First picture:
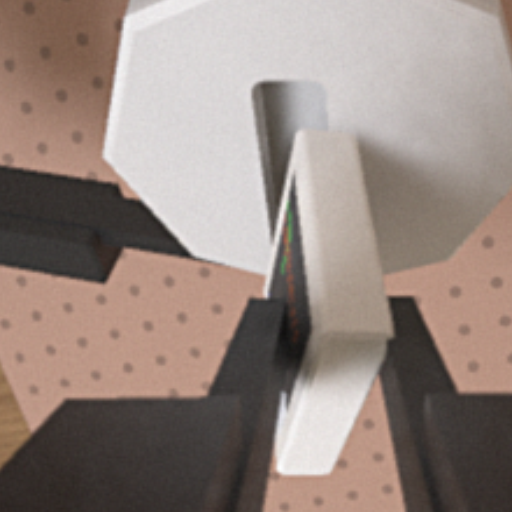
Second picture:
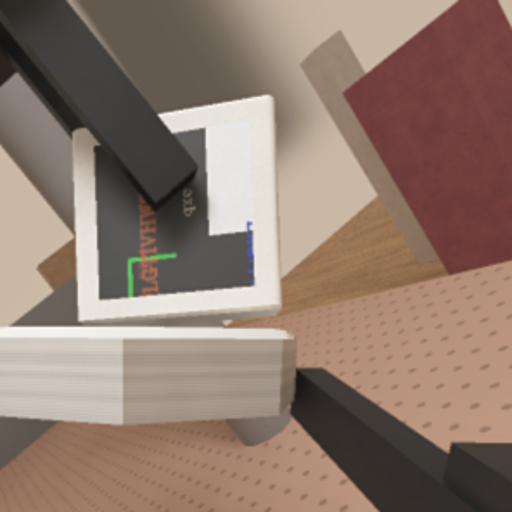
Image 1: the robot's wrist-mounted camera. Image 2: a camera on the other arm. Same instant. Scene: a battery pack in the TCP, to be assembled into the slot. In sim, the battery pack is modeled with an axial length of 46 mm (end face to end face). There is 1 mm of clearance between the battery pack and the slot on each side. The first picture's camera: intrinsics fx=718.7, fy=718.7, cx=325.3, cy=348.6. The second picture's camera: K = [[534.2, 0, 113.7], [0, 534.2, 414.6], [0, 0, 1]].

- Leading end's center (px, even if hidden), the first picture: [304, 220]
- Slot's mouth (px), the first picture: [296, 184]
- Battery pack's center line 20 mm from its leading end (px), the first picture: [314, 297]
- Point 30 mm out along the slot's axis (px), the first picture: [285, 310]
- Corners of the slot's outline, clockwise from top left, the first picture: [249, 80], [326, 80], [332, 261], [273, 260]
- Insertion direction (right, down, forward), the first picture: [0.04, -0.85, 0.53]
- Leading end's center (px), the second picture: [178, 320]
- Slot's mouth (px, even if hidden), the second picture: [144, 330]
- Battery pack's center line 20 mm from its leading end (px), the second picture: [175, 234]
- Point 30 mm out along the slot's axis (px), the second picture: [146, 193]
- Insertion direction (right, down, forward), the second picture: [-0.01, 0.99, 0.14]
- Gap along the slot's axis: 2.3 mm
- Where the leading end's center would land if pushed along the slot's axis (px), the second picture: [178, 330]
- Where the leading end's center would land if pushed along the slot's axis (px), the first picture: [305, 211]

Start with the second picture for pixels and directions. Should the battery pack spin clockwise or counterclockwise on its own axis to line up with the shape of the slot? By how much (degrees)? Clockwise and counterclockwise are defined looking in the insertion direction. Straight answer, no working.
13.2 degrees counterclockwise

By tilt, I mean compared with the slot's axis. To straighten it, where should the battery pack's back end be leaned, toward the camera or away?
It should be leaned toward the camera.

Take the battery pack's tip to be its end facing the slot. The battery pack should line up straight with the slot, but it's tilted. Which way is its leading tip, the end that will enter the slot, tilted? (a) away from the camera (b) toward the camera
b

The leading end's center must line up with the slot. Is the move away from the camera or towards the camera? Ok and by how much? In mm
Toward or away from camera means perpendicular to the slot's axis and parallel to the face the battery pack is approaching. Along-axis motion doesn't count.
1.9 mm towards

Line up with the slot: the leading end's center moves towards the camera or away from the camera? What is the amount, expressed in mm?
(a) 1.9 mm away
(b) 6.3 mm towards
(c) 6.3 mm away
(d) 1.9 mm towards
d

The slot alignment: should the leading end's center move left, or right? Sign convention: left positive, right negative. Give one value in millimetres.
7.6

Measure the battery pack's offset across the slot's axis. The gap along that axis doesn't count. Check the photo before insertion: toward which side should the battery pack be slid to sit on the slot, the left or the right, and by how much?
The left, 7.6 mm

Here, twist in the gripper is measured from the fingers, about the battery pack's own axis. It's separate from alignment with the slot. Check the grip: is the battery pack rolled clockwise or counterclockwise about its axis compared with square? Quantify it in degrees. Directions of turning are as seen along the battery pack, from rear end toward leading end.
12.5 degrees clockwise
